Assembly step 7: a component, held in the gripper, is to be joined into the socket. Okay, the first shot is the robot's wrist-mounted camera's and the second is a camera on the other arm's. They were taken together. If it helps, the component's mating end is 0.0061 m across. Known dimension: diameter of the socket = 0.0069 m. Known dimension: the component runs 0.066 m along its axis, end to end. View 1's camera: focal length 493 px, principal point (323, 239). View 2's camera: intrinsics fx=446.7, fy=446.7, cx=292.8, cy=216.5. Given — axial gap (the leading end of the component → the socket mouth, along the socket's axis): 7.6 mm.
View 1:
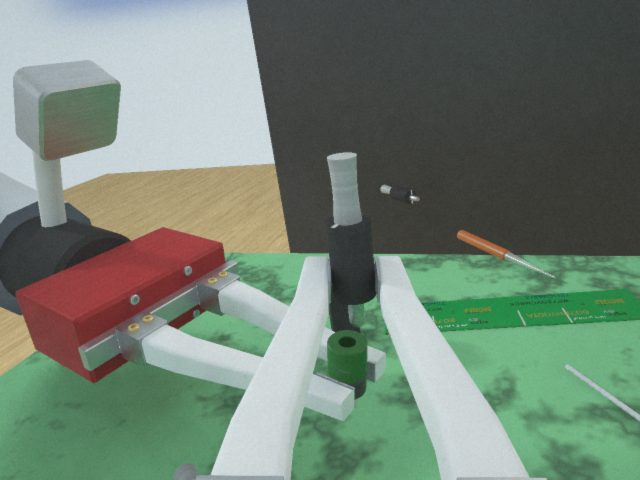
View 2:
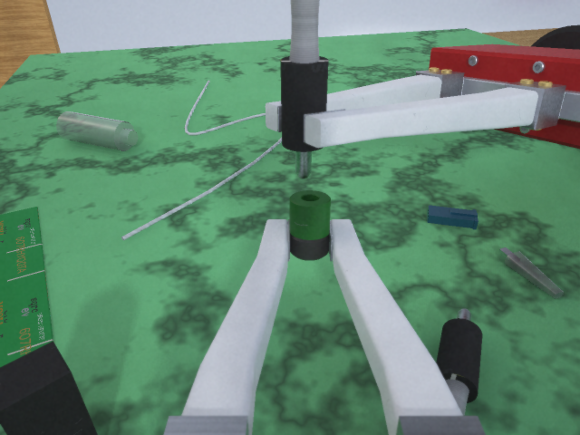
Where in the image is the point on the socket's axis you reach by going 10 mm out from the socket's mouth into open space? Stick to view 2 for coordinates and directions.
(310, 172)

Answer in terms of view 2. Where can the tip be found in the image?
(303, 176)

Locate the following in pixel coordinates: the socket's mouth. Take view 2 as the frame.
(310, 197)

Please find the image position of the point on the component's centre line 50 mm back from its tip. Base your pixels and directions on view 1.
(346, 200)

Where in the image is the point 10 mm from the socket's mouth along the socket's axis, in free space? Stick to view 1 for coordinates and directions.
(347, 320)

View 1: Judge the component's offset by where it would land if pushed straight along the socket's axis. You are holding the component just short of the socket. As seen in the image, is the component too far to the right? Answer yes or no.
Yes

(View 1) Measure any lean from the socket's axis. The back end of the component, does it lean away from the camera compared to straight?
Yes

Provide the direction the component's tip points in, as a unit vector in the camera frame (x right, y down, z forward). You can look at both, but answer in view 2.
[0.00, 0.86, 0.52]

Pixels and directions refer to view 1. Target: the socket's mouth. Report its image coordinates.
(347, 341)

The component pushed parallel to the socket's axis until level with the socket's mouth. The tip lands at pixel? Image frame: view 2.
(303, 194)

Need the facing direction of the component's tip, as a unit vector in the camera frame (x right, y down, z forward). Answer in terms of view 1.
[0.11, 0.92, 0.37]

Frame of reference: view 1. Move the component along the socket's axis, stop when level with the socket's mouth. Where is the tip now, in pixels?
(357, 340)

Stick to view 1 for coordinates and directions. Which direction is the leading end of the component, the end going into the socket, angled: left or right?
right

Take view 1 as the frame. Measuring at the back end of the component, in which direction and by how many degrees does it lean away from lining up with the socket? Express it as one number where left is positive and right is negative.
+6°

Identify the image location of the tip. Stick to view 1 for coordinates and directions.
(357, 324)
